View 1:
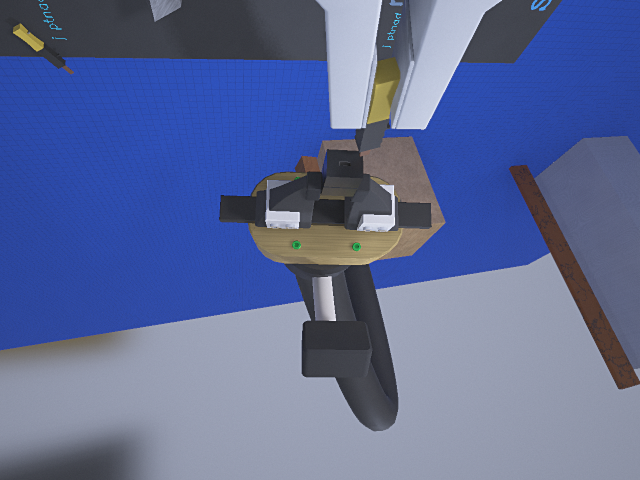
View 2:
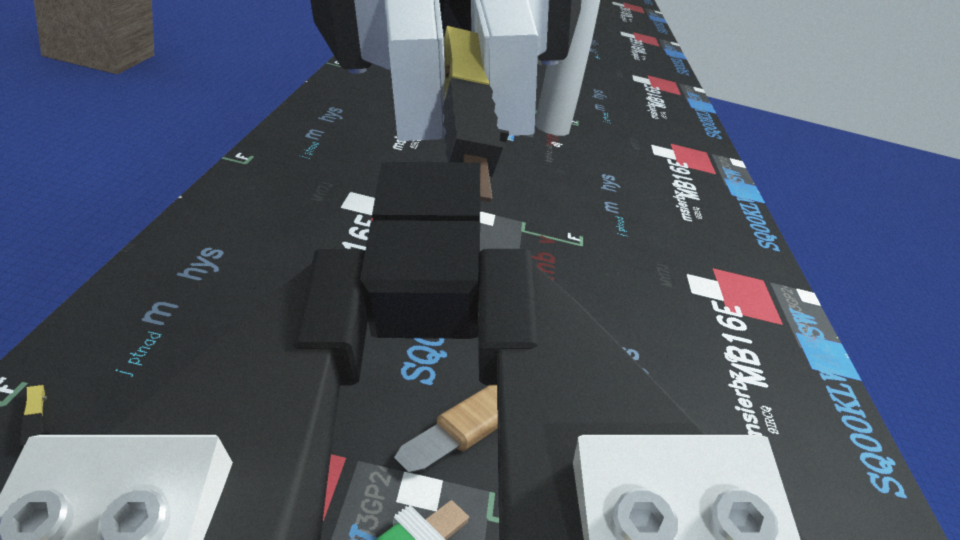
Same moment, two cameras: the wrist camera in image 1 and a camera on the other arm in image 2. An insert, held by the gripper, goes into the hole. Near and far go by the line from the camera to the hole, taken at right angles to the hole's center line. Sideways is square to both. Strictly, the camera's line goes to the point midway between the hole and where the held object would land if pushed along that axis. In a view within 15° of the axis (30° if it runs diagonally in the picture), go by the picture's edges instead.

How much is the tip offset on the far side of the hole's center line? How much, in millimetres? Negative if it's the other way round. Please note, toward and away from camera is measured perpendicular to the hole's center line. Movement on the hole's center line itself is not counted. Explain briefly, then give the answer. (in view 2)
View 2: tip at (479,198), hole at (432,192)
View 1: tip at (364,154), hole at (345,163)
Let g be the gap along the axis, d the offset away from view 2's camera, and s the offset to the right in view 2
s ≈ 7.2 mm
In view 2 it looks -0.2 mm out along the axis: 0.65 g - 0.76 d + 0.04 s = -0.2
In view 1 it looks 5.9 mm out along the axis: 0.42 g + 0.83 d + 0.37 s = 5.9
Solving: g = 2.4 mm, d = 2.7 mm
So: 2.7

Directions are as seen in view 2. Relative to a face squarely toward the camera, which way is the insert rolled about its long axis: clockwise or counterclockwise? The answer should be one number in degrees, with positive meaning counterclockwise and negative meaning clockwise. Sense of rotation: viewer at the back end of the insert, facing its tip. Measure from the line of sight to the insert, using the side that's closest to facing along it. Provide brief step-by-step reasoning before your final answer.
Across its tip, its midline runs from (467,196) to (491,200)
Square to the camera, that would run from (467,200) to (492,196)
So it's rolled about 22° counterclockwise
So: 22

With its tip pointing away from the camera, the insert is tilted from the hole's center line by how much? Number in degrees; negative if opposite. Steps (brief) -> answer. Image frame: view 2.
Tip at (479,198)
30 mm back along its center line: (466,94)
If it were straight, that would be at (482,91)
The difference has a component of 2.8 px away from the camera
At about 4.69 px/mm, that's 2.8 / 4.69 = 0.6 mm
Its back end leans asin(0.6 / 30) = 1° that way, so its tip points toward the camera
So: -1

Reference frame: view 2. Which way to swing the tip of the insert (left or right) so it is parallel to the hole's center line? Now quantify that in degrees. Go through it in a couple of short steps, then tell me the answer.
Tip at (479,198)
30 mm back along its center line: (466,94)
If it were straight, that would be at (482,91)
The difference has a component of 15.4 px left
At about 5.38 px/mm, that's 15.4 / 5.38 = 2.9 mm
Its back end leans asin(2.9 / 30) = 6° that way, so its tip points right
So: left, 6 deg

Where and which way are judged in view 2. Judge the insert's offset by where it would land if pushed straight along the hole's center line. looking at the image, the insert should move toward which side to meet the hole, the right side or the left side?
the left side

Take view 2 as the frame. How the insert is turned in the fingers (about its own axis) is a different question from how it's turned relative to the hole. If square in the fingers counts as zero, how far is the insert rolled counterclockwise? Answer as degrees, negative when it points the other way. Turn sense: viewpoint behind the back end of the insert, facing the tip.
16

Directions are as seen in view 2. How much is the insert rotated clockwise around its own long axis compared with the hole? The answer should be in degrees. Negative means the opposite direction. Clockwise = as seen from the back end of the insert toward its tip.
-16

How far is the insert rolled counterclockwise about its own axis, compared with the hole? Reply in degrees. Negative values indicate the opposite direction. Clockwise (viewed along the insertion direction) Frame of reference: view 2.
16
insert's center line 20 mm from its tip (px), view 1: (370,128)
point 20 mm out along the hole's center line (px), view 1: (354,140)
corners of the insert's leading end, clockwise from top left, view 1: (358,154), (368,152), (369,154), (359,156)
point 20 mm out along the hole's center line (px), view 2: (439,115)
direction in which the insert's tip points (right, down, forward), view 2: [0.08, 0.72, -0.69]
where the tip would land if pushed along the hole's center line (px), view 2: (479,208)
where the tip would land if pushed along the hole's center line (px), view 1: (362,157)
